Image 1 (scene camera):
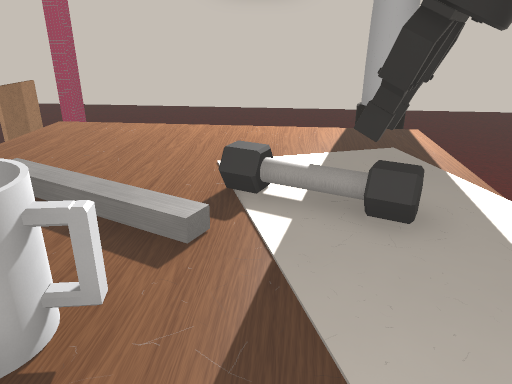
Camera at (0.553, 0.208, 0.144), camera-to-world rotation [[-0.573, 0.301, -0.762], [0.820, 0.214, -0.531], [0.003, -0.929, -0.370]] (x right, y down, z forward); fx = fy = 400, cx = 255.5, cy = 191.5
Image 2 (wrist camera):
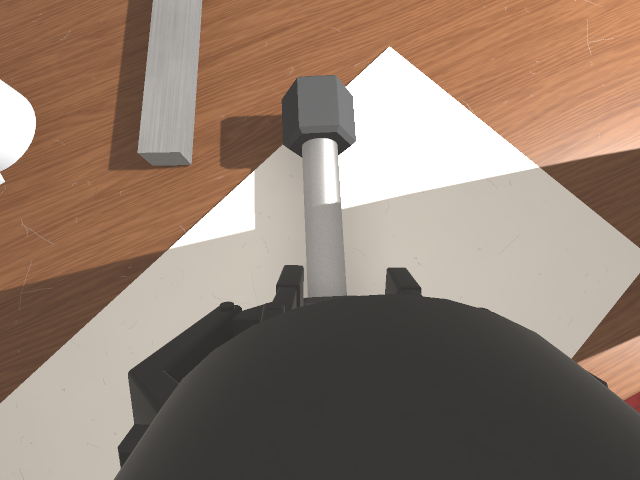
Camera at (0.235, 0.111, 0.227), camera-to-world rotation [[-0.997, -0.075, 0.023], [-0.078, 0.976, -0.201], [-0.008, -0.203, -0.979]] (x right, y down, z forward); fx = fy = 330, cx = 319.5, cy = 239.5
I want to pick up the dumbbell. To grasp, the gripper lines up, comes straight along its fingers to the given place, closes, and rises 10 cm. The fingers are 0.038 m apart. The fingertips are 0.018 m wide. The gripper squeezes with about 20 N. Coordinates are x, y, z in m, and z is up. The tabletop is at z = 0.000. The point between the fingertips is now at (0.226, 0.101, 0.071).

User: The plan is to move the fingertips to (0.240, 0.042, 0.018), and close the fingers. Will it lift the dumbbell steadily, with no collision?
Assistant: Yes

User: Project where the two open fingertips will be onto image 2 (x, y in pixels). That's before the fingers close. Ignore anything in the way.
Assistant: (294, 200) and (352, 202)

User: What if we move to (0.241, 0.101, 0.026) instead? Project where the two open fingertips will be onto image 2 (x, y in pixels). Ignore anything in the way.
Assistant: (282, 289) and (346, 290)

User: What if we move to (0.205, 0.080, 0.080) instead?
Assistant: (352, 242) and (436, 244)

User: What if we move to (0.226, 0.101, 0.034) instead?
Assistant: (307, 290) and (373, 292)
